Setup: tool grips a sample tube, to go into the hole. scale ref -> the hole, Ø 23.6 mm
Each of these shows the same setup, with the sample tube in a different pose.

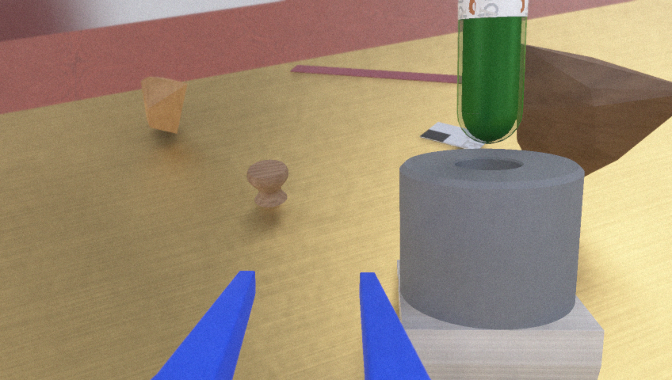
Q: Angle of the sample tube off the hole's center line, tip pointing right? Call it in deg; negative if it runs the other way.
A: 0

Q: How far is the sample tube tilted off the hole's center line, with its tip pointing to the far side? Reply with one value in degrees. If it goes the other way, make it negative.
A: 0

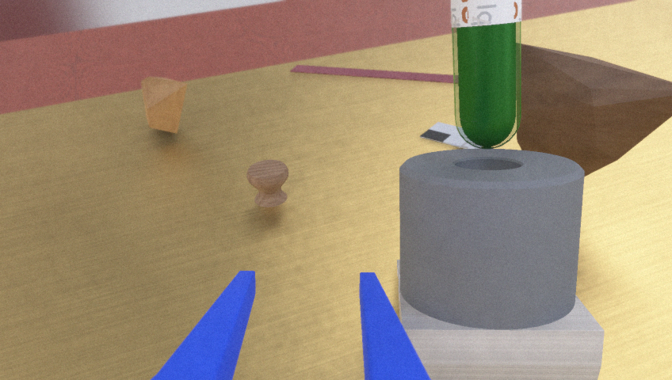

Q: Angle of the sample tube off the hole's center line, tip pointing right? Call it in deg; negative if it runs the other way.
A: 3

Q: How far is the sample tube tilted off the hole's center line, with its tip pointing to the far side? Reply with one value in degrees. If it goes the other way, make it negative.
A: 3

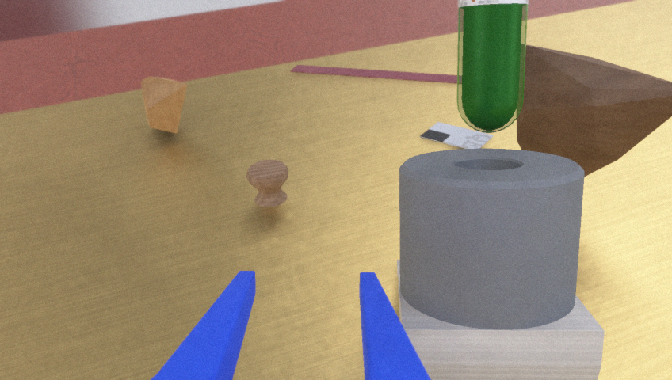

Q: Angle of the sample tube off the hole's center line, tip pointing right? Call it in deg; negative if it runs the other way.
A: 0

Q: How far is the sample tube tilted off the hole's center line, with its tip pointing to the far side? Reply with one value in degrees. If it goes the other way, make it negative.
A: 0

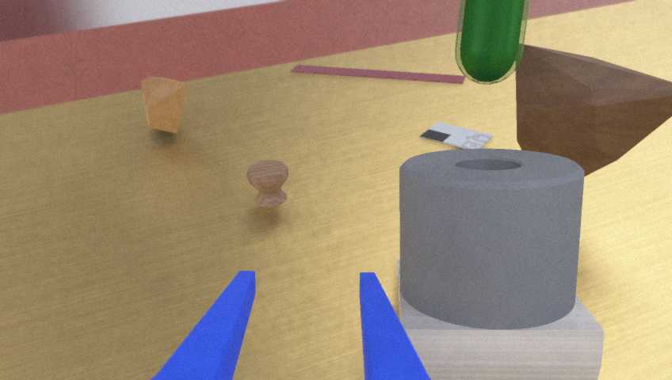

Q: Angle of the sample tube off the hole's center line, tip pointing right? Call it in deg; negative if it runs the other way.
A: -5
